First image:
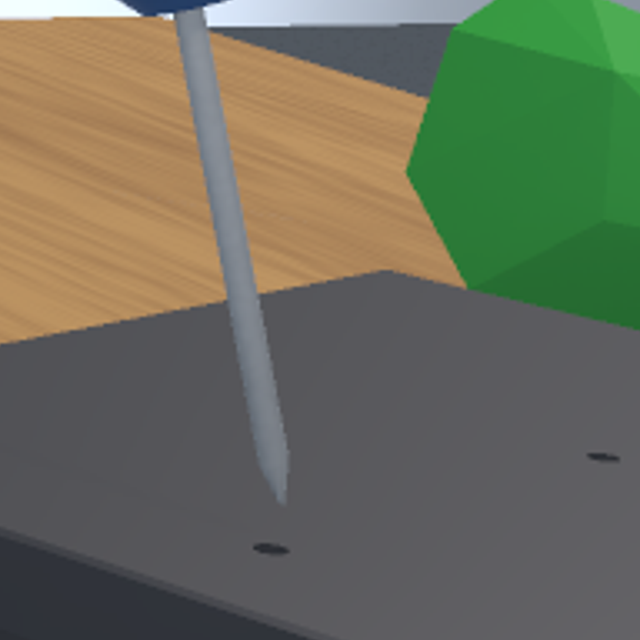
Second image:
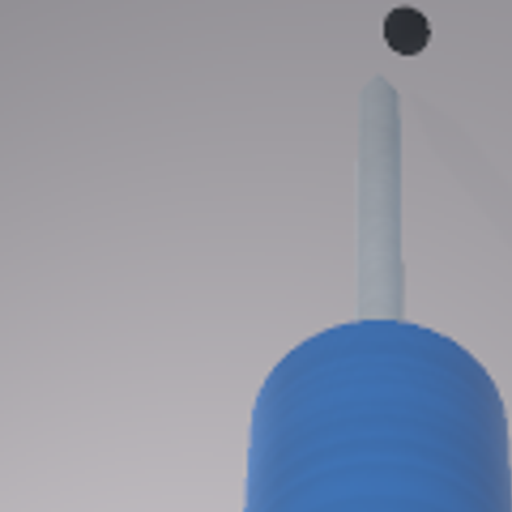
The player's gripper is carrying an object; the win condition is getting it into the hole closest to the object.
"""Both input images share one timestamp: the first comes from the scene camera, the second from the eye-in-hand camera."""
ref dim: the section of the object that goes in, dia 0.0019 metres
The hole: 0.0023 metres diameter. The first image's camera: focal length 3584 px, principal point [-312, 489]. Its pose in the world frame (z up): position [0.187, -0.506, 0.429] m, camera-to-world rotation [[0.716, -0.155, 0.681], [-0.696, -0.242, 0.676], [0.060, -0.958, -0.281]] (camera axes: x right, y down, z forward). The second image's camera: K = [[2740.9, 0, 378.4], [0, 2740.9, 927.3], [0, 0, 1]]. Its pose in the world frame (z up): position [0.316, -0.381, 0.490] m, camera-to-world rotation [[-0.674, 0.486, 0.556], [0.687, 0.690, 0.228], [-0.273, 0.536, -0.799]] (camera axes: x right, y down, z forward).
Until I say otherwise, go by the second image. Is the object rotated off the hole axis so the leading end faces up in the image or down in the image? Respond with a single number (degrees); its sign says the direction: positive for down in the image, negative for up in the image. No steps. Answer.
-5.6
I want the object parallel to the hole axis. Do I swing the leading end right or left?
Right
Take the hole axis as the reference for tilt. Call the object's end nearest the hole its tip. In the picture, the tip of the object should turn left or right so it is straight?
right
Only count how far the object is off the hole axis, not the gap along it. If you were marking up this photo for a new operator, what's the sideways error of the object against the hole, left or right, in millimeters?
Left, 0.6 mm
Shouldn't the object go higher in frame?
Yes
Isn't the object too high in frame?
No
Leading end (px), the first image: [282, 505]
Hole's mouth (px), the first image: [270, 549]
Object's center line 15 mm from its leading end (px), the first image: [238, 273]
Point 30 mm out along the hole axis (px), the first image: [323, 76]
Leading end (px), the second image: [378, 76]
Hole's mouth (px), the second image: [406, 31]
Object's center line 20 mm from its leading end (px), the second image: [379, 269]
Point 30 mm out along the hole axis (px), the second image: [199, 246]
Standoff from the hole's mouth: 2.5 mm
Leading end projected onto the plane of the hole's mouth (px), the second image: [393, 61]
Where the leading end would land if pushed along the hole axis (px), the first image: [277, 543]
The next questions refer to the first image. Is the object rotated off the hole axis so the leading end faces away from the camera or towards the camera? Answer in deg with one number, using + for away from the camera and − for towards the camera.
-3.1
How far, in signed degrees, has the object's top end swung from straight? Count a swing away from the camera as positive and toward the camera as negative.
+3.1°
